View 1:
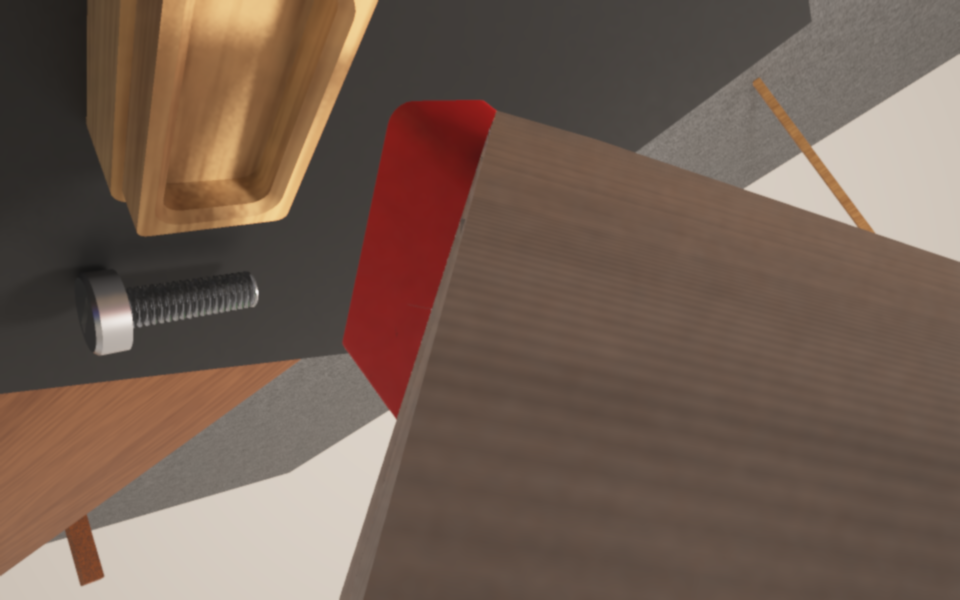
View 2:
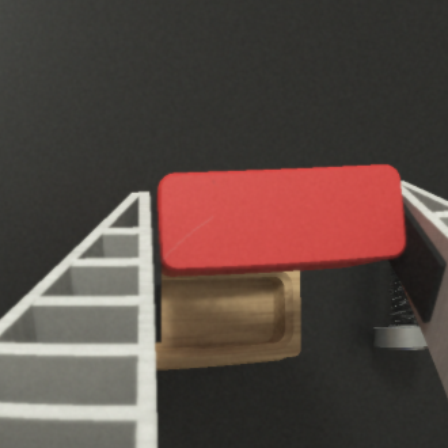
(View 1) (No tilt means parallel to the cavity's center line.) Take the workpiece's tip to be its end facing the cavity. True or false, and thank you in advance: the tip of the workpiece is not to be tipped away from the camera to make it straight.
True
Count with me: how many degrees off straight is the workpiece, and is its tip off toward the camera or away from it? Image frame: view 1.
17 degrees, away from the camera.
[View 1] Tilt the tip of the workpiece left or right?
Right
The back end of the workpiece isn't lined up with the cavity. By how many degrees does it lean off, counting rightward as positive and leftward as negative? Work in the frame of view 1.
+11°
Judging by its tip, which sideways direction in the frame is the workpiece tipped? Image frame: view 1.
Left
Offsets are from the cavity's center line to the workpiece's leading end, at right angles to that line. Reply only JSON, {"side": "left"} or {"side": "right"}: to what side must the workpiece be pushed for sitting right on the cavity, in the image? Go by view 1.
{"side": "left"}
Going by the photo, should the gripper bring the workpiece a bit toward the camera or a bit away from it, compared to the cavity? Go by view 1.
A bit toward the camera, 12 mm.
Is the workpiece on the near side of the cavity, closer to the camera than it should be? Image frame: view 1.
No
